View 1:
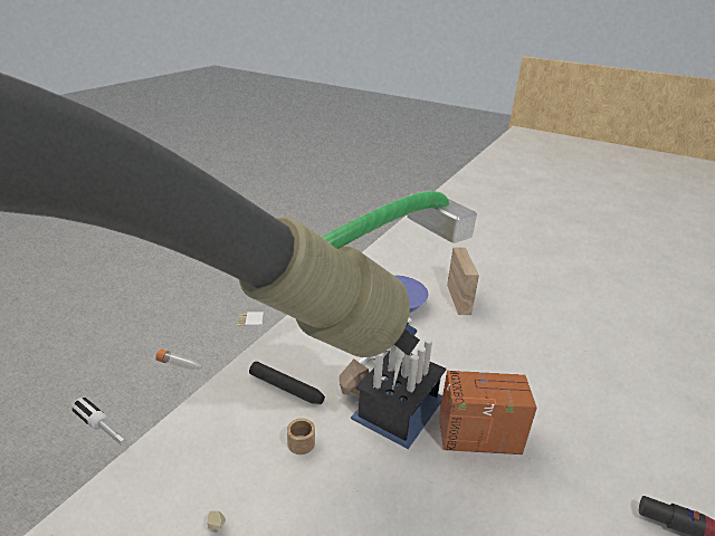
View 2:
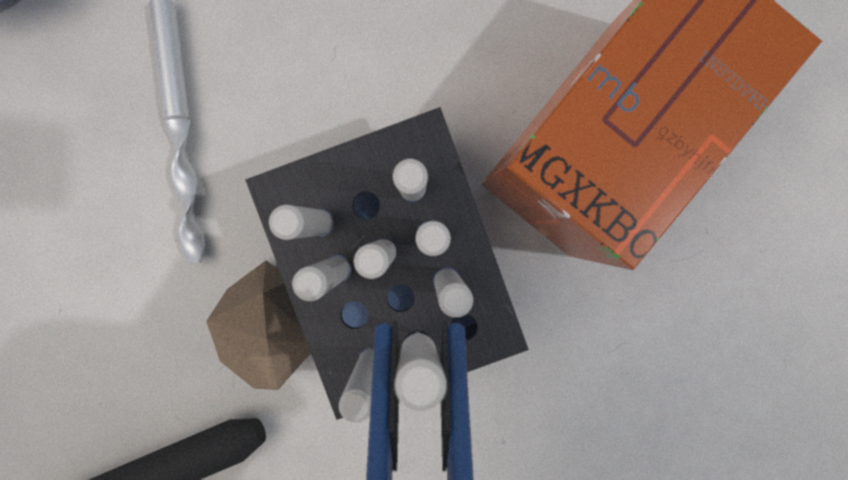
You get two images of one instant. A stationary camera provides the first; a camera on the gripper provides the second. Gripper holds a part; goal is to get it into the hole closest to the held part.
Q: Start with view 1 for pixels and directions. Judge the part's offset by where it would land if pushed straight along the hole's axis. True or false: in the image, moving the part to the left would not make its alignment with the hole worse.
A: True

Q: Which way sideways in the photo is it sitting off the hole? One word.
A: right

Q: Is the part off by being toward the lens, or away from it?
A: Away from the lens, 2.6 mm.

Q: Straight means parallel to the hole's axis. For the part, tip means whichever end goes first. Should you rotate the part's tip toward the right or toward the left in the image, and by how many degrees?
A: Toward the right, 5°

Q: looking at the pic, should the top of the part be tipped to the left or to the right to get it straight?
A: left

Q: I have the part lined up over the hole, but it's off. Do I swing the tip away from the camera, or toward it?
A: Away from the camera.
